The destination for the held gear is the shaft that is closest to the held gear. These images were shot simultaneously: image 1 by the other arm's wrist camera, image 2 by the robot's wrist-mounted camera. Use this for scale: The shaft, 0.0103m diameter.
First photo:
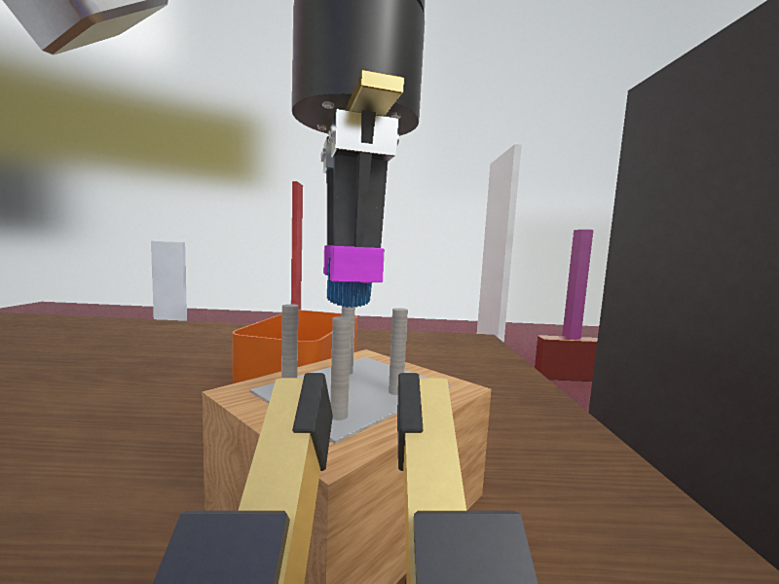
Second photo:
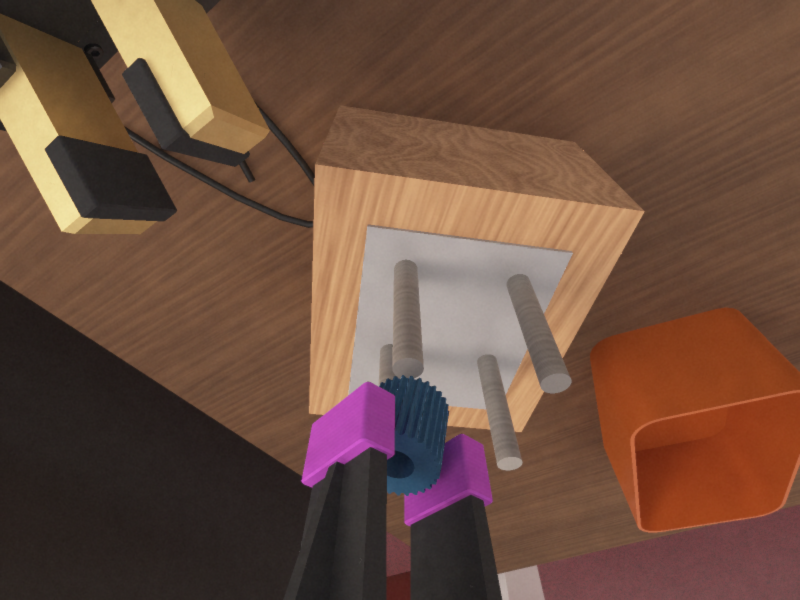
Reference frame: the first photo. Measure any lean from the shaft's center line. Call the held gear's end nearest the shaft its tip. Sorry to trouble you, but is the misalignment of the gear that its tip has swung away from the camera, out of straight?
Yes
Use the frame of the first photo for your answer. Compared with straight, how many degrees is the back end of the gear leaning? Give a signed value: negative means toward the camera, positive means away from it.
-15°
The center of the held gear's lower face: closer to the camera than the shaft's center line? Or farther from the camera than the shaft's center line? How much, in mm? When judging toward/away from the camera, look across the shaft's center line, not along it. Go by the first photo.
5 mm farther
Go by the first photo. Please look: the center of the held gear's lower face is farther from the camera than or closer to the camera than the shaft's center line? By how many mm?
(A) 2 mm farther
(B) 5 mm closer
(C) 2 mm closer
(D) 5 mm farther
D
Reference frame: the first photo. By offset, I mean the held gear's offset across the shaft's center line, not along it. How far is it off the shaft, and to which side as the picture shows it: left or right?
3 mm to the right
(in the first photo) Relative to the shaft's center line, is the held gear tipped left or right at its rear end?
Right
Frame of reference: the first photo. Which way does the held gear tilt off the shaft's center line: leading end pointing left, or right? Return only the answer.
Left
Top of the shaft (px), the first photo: (341,318)
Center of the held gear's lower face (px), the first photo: (348,298)
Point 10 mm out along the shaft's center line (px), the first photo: (342,300)
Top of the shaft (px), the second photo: (408,368)
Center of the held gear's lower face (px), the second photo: (410,406)
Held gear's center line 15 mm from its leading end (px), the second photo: (400,442)
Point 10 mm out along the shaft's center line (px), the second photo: (408,393)
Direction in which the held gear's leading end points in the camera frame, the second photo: [0.20, -0.46, 0.86]
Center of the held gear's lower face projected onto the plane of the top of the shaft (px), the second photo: (409,380)
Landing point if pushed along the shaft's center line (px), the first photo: (347,316)
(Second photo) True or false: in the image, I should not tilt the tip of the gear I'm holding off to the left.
False
